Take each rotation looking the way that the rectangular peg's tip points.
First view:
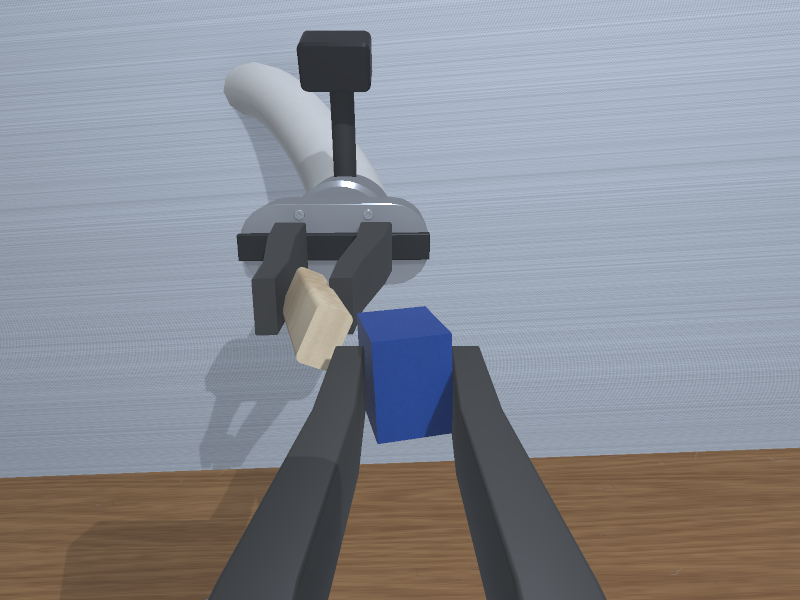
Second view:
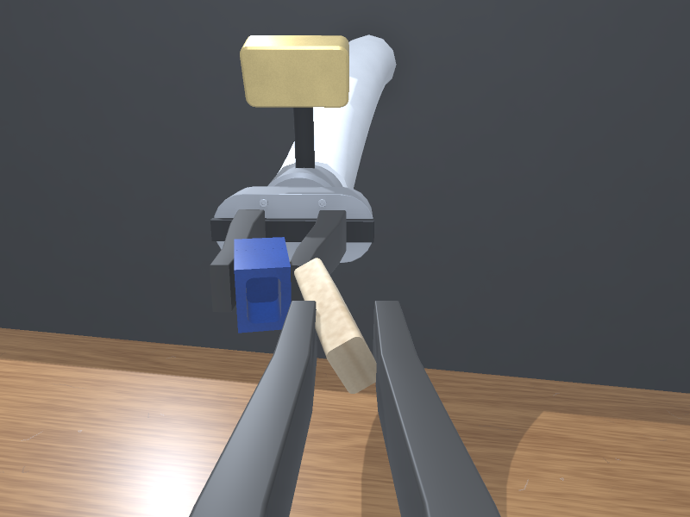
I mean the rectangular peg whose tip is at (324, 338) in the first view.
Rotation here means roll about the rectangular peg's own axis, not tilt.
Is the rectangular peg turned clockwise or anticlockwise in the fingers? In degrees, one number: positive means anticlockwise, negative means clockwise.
+26
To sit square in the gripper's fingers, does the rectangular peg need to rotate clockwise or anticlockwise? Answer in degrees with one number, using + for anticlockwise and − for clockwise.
-26
